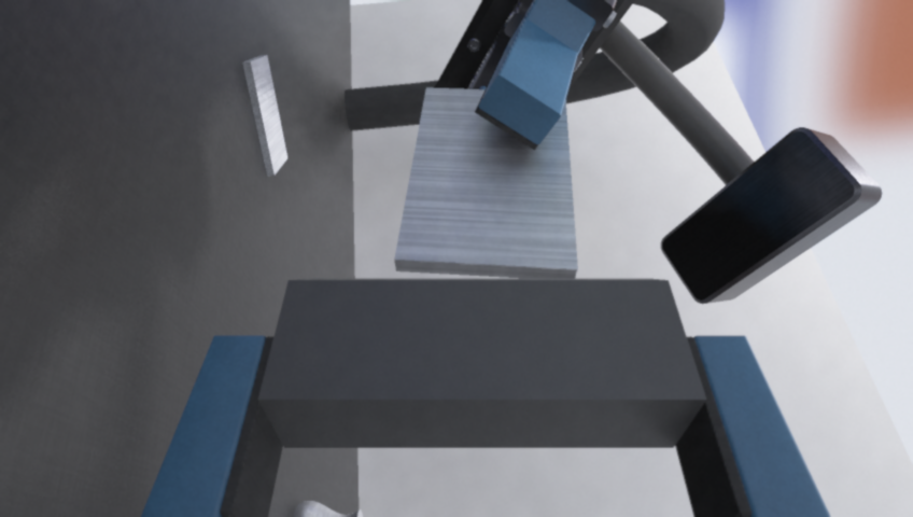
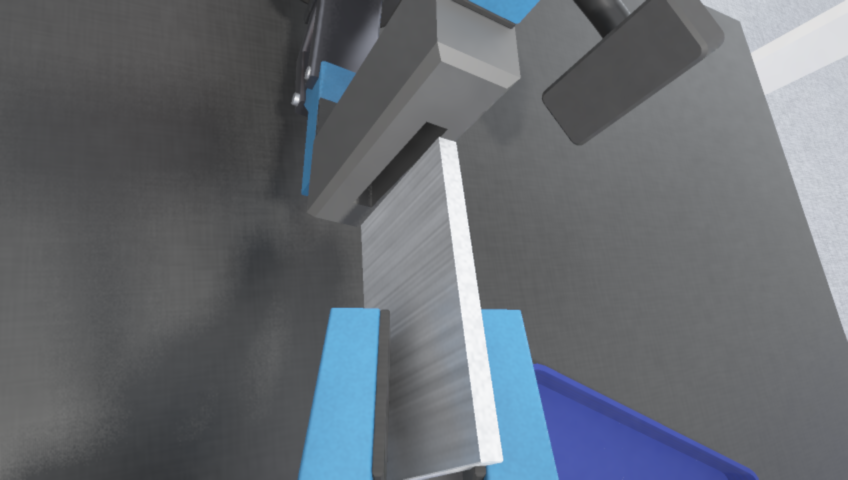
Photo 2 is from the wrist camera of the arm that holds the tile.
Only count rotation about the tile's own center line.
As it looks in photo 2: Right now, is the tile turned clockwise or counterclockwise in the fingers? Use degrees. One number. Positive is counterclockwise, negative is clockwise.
-28
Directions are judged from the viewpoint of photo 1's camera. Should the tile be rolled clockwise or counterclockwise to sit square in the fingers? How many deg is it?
clockwise, 28 degrees
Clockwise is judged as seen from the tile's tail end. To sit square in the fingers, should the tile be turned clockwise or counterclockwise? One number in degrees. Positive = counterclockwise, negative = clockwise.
28
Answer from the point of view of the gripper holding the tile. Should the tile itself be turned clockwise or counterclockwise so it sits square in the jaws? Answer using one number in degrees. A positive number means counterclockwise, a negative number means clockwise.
28
